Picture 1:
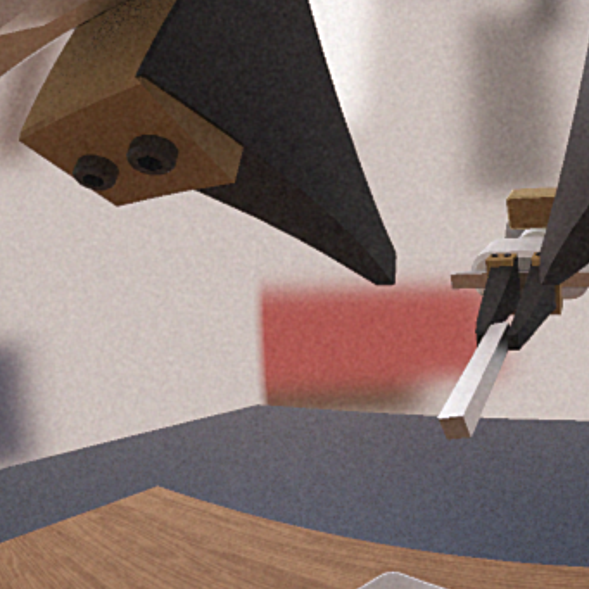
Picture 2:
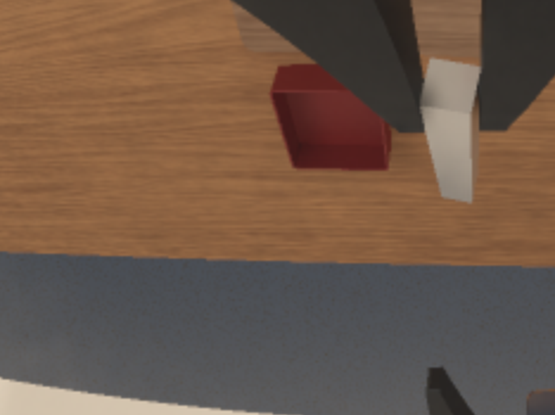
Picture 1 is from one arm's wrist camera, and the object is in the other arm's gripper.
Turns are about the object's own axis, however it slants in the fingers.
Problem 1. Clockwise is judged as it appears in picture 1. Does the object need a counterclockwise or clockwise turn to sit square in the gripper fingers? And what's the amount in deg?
11.4° clockwise
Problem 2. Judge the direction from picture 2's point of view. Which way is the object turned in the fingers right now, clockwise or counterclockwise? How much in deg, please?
11.4° clockwise
